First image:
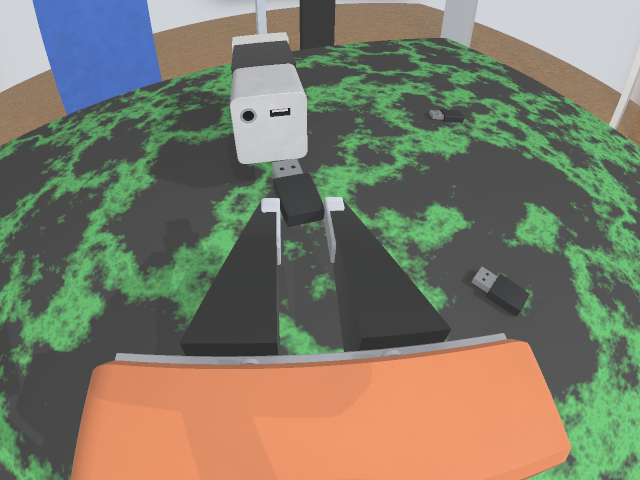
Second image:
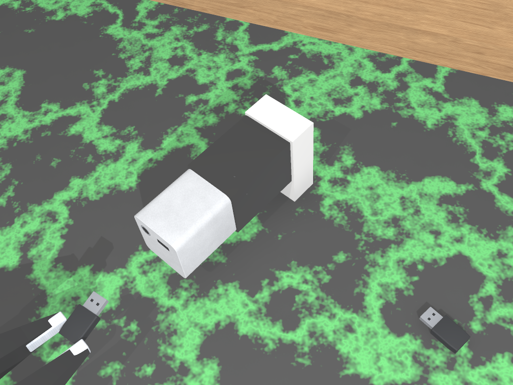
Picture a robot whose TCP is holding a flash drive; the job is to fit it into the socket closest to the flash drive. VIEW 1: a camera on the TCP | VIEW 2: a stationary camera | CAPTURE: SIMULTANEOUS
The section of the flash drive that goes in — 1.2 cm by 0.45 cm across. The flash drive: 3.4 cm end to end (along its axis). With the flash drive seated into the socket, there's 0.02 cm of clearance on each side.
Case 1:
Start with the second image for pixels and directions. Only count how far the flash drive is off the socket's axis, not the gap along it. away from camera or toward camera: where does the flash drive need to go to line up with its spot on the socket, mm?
toward camera, 1.5 mm

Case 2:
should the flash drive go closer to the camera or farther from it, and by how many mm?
closer to the camera, 1.5 mm

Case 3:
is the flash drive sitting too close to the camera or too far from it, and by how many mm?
too far from the camera, 1.5 mm

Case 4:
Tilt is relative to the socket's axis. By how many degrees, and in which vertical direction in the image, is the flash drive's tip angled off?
11.6° up

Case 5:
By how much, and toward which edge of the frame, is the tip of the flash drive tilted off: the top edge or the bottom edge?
11.6° toward the top edge

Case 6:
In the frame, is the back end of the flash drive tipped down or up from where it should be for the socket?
down

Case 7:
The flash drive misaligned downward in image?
No
